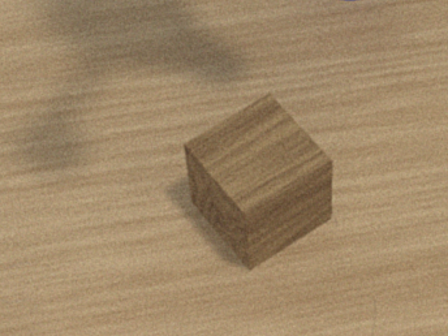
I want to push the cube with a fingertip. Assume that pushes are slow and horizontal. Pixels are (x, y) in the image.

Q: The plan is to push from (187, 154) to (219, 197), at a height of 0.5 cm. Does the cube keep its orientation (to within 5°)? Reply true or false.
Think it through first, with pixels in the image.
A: In the image, it goes mostly down.
The center of mass is at (259, 182). Projected to the push's height, it's at (261, 206).
The push's line passes left of the center of mass.
Pushing down, left of the center of mass, turns it counterclockwise.
Answer: false
